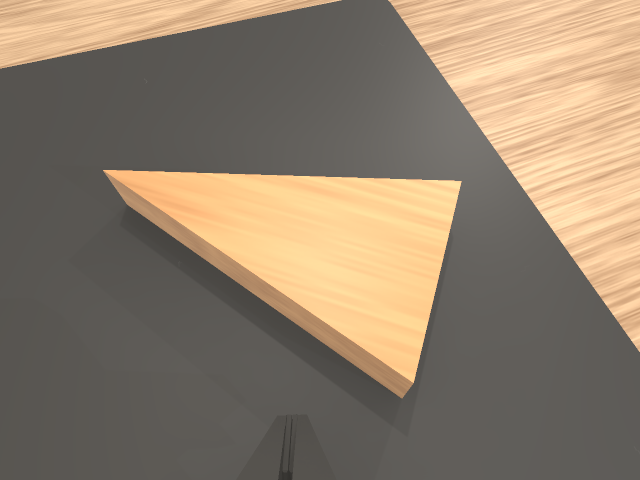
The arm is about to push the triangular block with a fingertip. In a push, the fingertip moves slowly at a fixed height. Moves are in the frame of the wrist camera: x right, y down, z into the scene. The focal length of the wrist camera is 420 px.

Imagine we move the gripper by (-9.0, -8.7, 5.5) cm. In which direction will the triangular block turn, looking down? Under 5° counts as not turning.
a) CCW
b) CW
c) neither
c
